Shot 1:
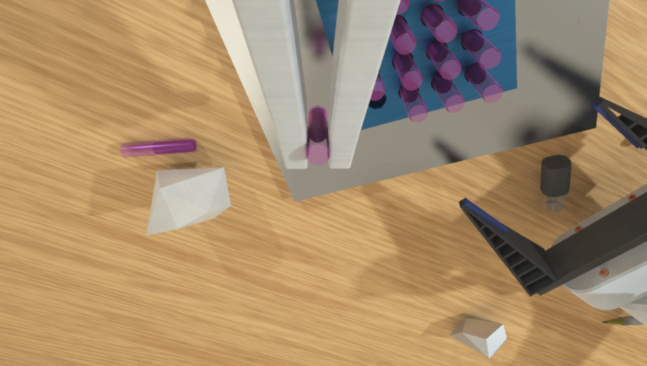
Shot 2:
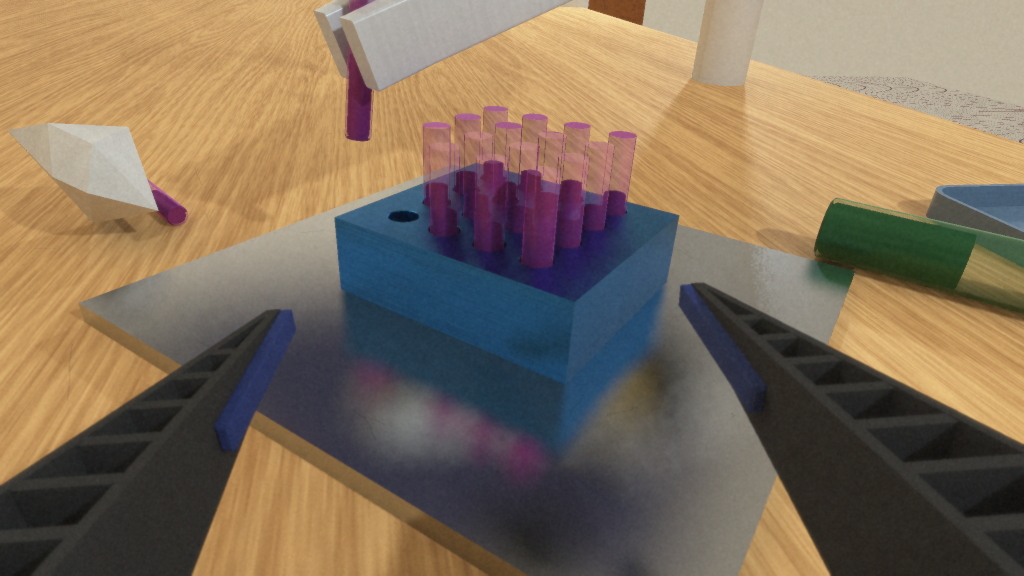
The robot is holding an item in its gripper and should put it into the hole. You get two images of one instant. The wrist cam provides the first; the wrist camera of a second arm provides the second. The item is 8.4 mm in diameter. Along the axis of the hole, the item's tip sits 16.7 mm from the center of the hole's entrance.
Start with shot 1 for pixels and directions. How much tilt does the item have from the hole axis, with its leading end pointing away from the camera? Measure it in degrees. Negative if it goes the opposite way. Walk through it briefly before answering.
If it were straight, the item would be seen about 26° from end-on
It's seen about 20° from end-on
Its back end leans 26 - 20 = 6° closer to the camera, so its leading end points farther from the camera
=> 6
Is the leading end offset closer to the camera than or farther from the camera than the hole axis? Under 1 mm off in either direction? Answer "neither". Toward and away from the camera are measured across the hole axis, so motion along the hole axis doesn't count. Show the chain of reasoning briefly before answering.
Shot 1: leading end at (317, 113), hole at (376, 100)
Shot 2: leading end at (357, 138), hole at (403, 215)
Let g be the gap along the axis, d the offset away from shot 1's camera, and s the offset to the right in shot 1
s ≈ -28.6 mm
In shot 1 it looks -1.8 mm out along the axis: 0.43 g + 0.89 d + 0.15 s = -1.8
In shot 2 it looks 25.2 mm out along the axis: 0.93 g - 0.24 d - 0.29 s = 25.2
Solving: g = 16.8 mm, d = -5.3 mm
=> closer
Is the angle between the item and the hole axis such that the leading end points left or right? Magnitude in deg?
2 degrees left
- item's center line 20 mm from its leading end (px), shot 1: (317, 129)
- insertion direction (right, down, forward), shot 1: [-0.01, -0.59, 0.81]
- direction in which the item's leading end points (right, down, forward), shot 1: [-0.02, -0.49, 0.87]
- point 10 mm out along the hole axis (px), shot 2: (402, 184)
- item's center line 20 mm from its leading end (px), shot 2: (360, 74)
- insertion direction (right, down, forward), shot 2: [-0.05, 0.88, 0.48]
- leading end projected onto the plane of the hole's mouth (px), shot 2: (361, 187)
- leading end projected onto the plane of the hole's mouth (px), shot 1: (317, 98)
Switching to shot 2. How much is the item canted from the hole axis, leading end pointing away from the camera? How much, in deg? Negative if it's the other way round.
-3
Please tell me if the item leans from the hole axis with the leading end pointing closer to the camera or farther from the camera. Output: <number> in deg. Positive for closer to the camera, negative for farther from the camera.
3
